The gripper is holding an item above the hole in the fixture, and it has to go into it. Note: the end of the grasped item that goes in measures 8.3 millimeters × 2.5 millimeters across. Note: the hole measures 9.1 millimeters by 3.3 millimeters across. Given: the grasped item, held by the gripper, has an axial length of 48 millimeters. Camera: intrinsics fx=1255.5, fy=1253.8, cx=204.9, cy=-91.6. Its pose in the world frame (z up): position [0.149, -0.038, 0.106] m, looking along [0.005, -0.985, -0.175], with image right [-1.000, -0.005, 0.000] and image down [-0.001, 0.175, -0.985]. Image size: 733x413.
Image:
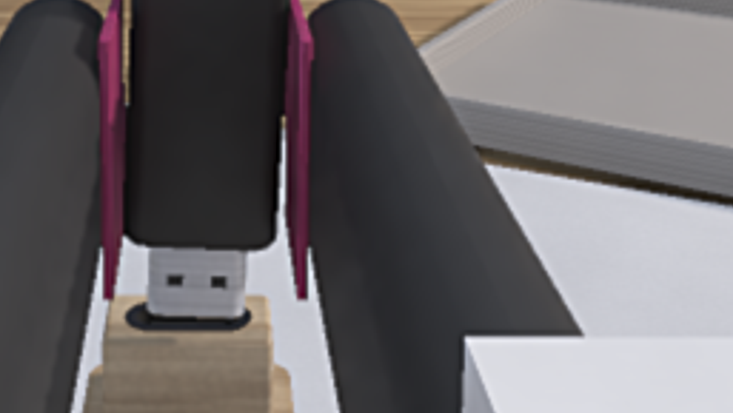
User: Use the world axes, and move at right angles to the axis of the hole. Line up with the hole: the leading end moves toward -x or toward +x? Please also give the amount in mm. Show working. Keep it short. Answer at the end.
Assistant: Move to the right ≈ -0.6 mm, along [-1.00, -0.02, 0.00]
Move away from the viewer ≈ 4.0 mm, along [0.02, -1.00, 0.00]
x: -0.6 × -1.0 + 4.0 × 0.02 = 0.7 mm
Answer: +x, 0.7 mm

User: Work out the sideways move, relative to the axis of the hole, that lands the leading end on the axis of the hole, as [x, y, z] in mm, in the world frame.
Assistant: [0.7, -4.0, 0.0]

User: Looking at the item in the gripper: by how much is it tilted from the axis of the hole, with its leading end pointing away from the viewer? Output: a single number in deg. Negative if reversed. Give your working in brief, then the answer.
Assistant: If it were straight, the item would be seen about 62° from end-on
It's seen about 62° from end-on
Its top leans 62 - 62 = 0°
Answer: 0

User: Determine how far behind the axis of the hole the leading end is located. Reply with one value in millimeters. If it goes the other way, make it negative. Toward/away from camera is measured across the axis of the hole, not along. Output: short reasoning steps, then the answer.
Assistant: Leading end at [195, 311], hole at [188, 316]
Gap along the axis ≈ 2.7 mm
Pushed straight in, it lands at [195, 339]
Its miss has a component of 23.5 px toward the viewer
Scale that way ≈ 5.79 px/mm
Offset = 23.5 / 5.79 = 4.1 mm
Answer: -4.1

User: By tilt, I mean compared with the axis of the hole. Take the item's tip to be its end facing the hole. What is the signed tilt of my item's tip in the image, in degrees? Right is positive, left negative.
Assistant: -3°

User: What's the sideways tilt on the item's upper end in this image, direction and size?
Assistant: Right, 3°

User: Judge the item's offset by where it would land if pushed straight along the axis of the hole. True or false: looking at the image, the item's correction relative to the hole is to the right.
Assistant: False

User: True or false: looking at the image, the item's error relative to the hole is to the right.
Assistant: True

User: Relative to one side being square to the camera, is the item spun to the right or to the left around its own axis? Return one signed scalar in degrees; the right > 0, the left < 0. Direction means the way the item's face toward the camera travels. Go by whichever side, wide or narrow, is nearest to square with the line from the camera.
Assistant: 1

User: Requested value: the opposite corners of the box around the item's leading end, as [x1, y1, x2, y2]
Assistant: [147, 302, 243, 319]

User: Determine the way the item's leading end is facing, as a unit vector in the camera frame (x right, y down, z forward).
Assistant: [-0.05, 0.98, 0.17]

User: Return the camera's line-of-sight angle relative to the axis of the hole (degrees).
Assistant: 62°
